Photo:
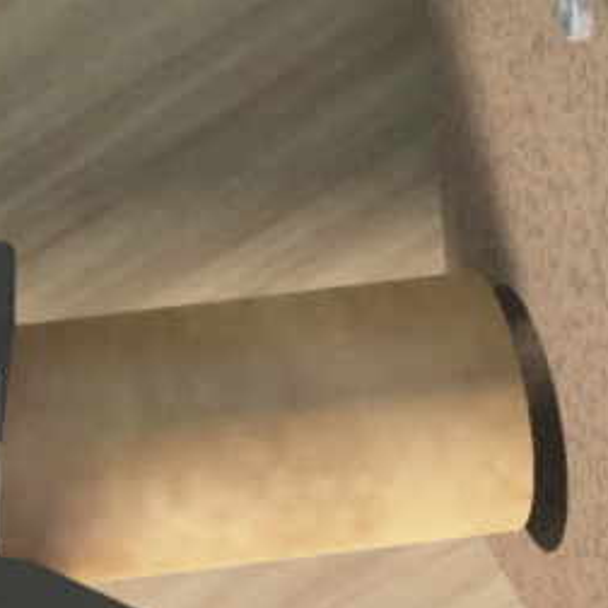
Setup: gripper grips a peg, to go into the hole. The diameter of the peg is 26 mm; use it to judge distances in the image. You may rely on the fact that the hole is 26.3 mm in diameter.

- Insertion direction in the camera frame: [0.99, -0.11, 0.02]
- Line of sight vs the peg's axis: 76 degrees
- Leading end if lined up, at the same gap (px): x=503, y=417
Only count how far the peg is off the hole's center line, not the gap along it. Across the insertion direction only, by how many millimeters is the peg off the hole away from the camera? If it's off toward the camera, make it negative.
+3.5 mm
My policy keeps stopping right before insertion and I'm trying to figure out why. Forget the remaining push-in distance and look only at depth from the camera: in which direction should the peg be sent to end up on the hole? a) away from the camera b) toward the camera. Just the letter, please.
b
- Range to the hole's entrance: 16.6 cm
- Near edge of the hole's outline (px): x=560, y=411
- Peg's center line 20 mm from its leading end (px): x=297, y=421
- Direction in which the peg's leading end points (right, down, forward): [0.99, -0.11, 0.02]
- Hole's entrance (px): x=522, y=415
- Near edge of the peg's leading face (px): x=525, y=393
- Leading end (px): x=491, y=398
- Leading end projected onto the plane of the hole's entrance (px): x=509, y=395
